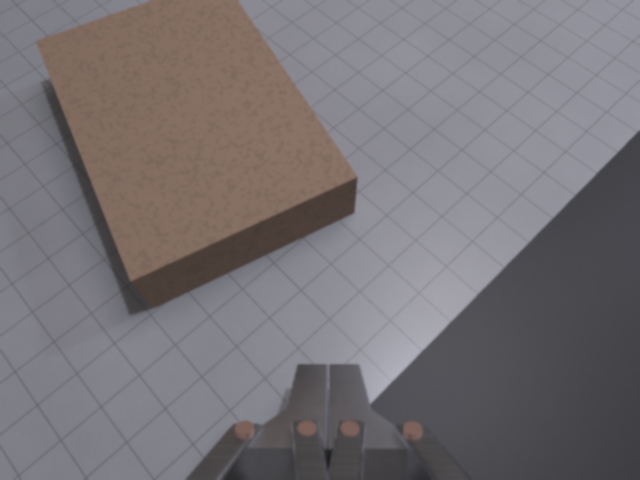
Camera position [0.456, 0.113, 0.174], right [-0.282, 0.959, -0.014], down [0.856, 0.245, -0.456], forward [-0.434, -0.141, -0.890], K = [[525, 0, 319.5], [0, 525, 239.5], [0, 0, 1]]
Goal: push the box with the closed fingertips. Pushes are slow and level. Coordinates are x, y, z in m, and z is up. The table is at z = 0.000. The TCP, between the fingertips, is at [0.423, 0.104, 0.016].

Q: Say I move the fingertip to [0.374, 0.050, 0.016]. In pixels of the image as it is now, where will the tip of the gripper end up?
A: [221, 203]

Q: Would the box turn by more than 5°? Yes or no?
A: No
